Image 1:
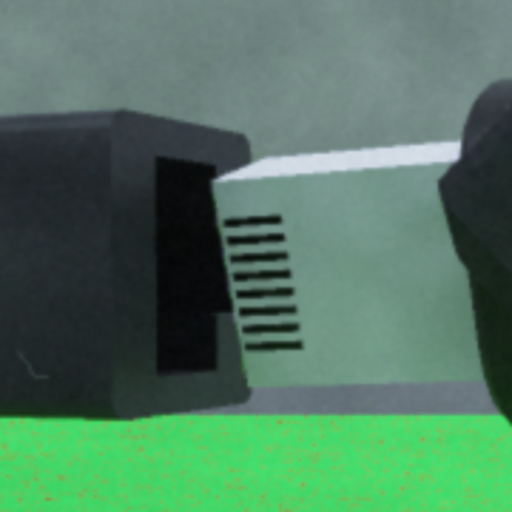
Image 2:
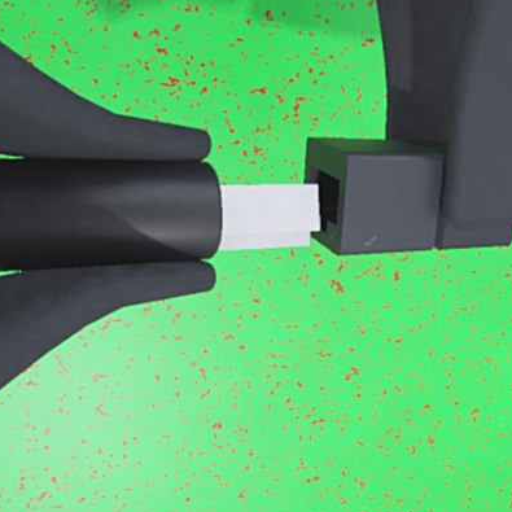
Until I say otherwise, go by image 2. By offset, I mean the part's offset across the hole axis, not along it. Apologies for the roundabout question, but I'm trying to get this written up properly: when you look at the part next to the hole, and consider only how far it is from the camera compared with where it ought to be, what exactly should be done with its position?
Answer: Move it closer to the camera
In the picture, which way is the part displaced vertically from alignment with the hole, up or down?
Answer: Down
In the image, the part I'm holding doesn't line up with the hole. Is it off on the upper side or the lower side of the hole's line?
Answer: lower
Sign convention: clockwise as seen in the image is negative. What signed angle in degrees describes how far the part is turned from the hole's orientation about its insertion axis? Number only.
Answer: 15
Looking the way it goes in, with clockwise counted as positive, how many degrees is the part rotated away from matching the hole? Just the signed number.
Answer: -15
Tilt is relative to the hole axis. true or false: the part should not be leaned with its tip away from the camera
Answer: true
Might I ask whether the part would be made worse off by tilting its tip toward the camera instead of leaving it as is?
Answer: No
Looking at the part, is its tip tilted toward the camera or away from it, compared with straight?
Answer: away
